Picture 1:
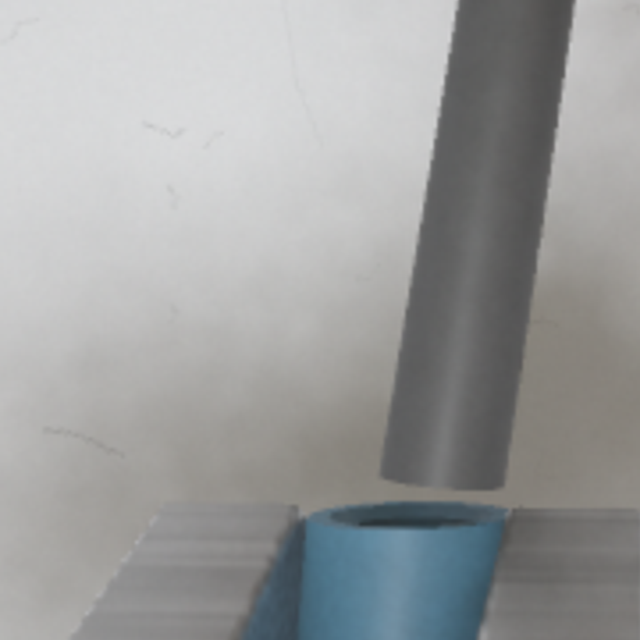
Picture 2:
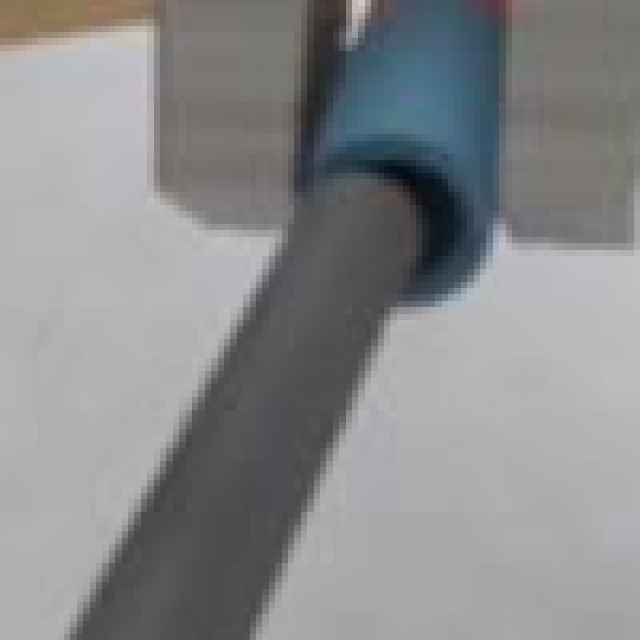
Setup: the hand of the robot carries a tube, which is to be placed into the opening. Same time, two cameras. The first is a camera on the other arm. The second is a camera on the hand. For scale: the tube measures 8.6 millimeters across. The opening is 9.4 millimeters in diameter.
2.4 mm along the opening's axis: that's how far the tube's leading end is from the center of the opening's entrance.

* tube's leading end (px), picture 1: (442, 480)
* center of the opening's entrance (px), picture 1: (411, 514)
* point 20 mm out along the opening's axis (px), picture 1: (431, 224)
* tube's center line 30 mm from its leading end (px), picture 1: (507, 60)
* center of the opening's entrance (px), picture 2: (394, 224)
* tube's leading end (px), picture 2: (359, 229)
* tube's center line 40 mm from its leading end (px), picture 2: (181, 598)
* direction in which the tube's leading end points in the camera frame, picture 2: [0.12, -0.41, 0.91]
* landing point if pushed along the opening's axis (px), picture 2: (364, 212)
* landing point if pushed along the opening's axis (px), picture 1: (439, 516)
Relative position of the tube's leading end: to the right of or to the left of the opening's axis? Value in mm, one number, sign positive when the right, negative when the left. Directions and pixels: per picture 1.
1.9
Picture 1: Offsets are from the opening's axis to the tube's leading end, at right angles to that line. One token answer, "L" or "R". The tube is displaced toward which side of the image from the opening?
R
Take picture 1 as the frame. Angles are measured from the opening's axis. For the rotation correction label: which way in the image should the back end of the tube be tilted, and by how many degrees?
Left, 5.4°
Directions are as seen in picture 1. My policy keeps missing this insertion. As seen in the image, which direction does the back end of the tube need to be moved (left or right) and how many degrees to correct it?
Left, 5.4 degrees
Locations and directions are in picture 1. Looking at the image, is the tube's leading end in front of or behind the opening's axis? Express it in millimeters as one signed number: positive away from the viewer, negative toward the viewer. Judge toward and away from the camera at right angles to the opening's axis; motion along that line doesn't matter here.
-1.2
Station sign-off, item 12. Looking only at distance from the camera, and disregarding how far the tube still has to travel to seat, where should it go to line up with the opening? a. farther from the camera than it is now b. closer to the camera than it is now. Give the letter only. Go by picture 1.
a
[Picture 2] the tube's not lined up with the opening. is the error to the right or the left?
to the left
